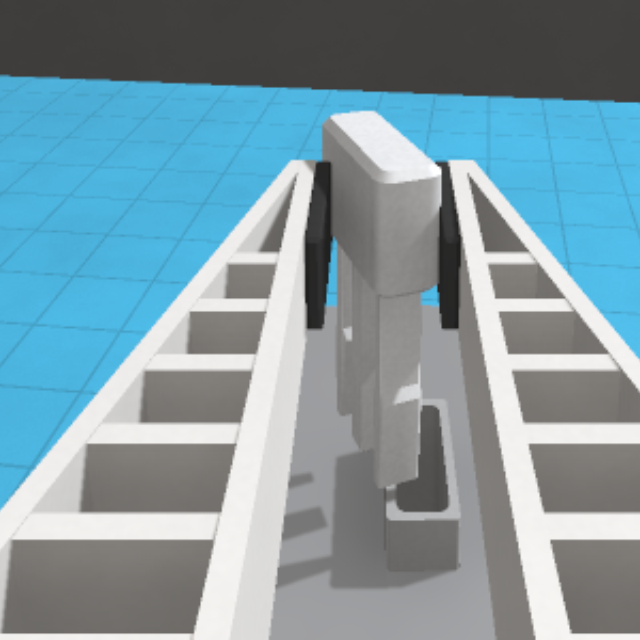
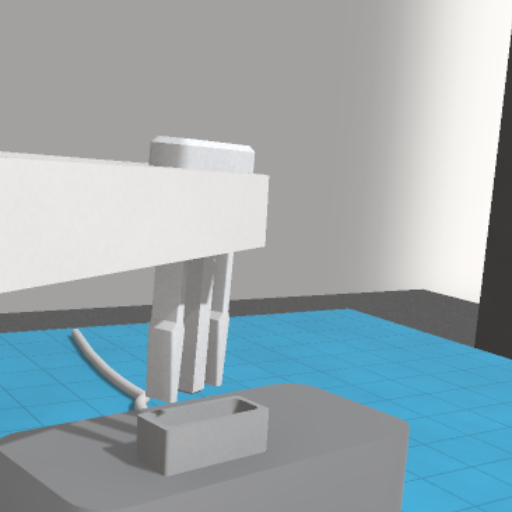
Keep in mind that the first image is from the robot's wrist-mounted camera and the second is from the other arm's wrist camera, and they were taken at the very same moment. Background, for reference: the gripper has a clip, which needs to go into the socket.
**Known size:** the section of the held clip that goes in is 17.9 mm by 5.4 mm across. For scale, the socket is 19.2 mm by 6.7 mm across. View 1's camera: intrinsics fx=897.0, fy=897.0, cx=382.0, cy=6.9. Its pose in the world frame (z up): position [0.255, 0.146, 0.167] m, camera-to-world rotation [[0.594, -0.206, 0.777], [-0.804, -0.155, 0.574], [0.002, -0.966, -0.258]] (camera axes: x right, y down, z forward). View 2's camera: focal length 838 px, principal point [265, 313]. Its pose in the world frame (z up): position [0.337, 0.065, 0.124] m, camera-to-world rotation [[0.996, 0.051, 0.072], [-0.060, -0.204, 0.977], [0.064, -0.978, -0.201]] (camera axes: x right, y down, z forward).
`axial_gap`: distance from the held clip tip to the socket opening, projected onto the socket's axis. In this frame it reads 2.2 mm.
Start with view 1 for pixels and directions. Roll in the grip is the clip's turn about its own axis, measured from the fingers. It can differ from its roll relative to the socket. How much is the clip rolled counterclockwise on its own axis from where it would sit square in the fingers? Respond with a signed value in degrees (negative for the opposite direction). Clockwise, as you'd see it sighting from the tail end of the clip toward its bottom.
22
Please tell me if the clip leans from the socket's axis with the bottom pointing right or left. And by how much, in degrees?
0°
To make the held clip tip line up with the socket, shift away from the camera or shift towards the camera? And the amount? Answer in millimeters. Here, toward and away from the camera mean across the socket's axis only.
0 mm
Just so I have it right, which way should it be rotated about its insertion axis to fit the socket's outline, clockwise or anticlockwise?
Clockwise
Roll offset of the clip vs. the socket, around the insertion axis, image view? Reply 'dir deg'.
ccw 21
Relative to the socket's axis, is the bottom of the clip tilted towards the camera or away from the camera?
towards
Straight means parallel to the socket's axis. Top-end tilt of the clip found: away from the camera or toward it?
The top end is tilted 2° away from the camera.
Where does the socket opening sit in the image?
[419, 454]
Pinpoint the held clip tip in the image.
[375, 441]
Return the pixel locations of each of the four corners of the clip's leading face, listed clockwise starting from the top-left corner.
[336, 408], [372, 399], [418, 477], [378, 489]
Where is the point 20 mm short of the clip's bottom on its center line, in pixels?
[376, 305]
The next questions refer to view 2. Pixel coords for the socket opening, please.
[204, 411]
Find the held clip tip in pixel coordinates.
[185, 390]
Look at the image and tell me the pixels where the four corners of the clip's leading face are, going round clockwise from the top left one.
[144, 396], [197, 378], [222, 384], [171, 403]
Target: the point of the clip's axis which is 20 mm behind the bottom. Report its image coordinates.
[194, 276]
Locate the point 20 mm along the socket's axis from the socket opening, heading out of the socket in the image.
[211, 295]
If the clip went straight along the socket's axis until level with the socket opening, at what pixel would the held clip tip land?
[184, 402]
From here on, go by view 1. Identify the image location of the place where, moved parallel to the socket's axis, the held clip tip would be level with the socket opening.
[375, 455]
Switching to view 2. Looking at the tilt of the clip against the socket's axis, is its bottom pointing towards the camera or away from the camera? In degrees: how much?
1° towards
